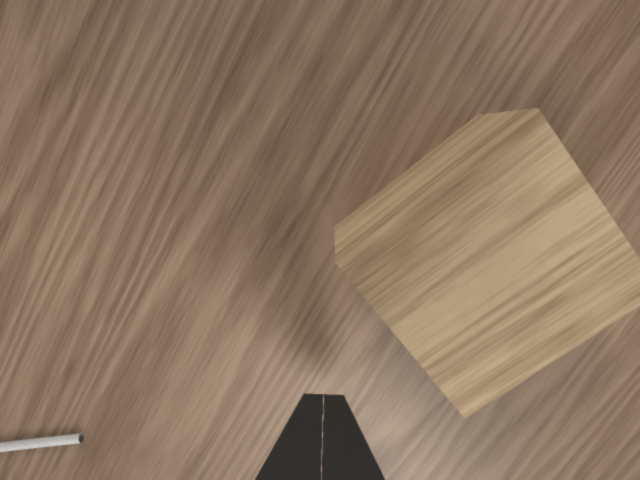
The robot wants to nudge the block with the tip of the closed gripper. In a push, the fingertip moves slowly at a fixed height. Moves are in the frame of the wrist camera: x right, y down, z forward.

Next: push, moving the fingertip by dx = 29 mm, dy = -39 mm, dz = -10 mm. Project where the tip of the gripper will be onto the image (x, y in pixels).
(427, 286)

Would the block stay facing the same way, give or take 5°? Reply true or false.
true
